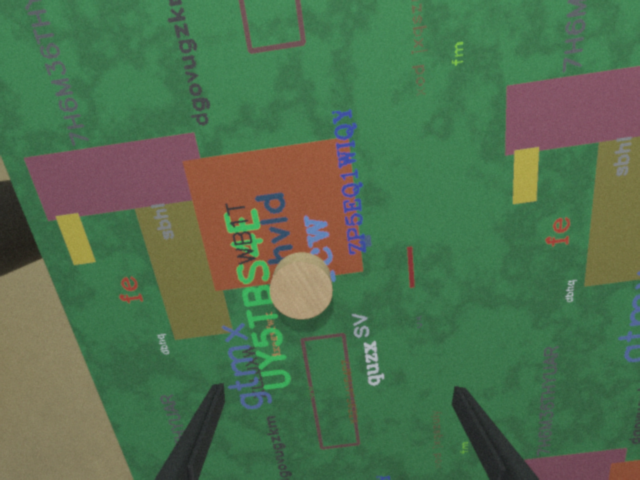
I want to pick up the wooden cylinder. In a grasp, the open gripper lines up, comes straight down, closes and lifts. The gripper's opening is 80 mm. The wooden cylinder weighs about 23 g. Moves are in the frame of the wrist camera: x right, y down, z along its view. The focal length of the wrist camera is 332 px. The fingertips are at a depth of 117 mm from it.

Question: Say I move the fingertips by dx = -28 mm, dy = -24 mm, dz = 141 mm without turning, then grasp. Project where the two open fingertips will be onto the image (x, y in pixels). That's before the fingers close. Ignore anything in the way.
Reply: [240, 277] and [343, 279]

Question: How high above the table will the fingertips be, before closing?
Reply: 13 mm

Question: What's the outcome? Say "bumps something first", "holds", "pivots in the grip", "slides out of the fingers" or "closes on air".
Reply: holds

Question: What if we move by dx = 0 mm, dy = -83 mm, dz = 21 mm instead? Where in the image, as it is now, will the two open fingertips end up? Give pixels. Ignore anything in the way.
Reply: [239, 168] and [432, 173]

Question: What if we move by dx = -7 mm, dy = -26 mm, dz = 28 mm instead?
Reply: [227, 302] and [412, 305]
